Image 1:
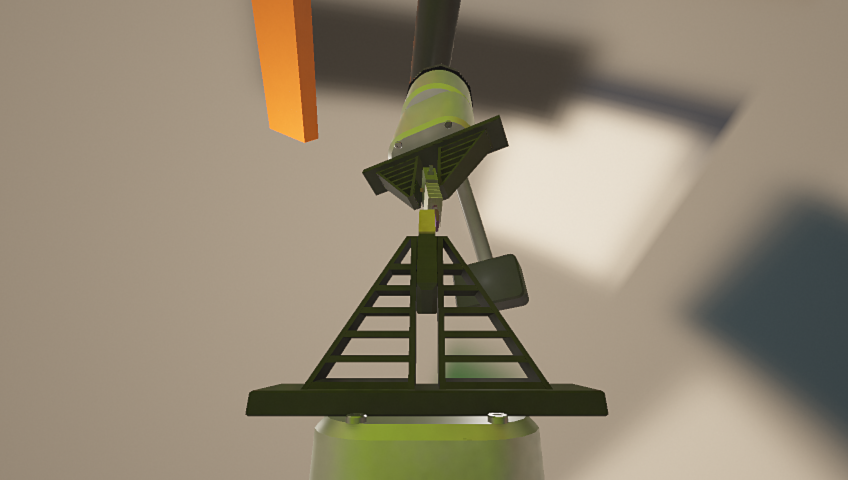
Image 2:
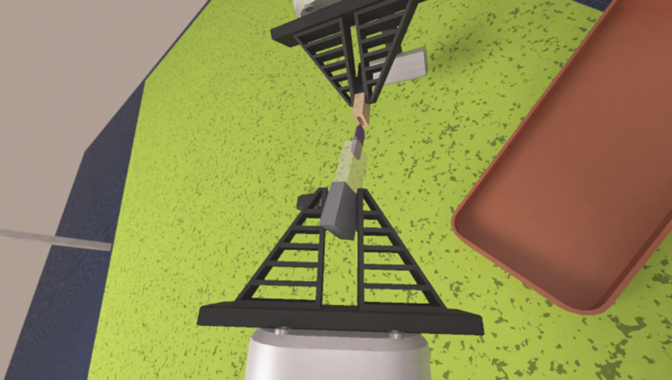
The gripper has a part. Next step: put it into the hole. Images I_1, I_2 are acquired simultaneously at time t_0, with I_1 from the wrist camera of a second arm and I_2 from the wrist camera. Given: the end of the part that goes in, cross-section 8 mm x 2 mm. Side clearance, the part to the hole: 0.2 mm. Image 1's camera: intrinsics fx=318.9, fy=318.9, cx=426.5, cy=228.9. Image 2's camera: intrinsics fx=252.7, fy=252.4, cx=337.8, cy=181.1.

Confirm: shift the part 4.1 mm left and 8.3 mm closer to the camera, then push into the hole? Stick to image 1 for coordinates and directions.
Not yet. Swing the part's back end 4 degrees right and 5 degrees closer to the camera, pivoting on its leading end. Twist it 4 degrees clockwise, as seen from its back end. Then make that move, and slide it straight in.

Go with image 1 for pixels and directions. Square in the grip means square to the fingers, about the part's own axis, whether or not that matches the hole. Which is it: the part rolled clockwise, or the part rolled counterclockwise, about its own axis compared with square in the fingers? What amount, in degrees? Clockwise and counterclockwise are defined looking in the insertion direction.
counterclockwise, 27 degrees

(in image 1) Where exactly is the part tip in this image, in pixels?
(437, 226)

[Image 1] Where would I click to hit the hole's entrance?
(426, 223)

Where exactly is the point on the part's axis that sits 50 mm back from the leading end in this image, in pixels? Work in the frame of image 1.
(428, 186)

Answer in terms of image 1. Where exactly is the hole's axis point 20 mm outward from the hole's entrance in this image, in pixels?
(426, 198)

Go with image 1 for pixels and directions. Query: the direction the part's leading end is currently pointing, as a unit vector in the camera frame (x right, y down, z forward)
[0.07, 0.46, -0.89]

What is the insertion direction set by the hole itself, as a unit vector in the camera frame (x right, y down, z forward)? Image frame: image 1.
[0.00, 0.54, -0.84]

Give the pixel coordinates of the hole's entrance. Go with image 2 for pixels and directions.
(360, 121)

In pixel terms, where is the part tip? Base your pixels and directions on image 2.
(361, 127)

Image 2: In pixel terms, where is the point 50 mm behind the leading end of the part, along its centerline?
(339, 221)

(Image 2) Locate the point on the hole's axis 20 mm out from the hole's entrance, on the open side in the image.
(357, 152)

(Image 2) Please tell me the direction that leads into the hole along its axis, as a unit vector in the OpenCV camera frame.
[0.12, -0.91, 0.40]

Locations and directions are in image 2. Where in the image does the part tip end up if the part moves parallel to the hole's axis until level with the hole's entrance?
(363, 110)

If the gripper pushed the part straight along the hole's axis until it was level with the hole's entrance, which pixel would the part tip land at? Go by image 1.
(438, 241)

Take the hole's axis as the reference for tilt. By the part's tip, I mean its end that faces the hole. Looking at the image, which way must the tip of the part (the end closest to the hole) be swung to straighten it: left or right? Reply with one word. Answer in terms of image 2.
left

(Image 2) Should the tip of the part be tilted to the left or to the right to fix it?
The tip should be tilted to the left.
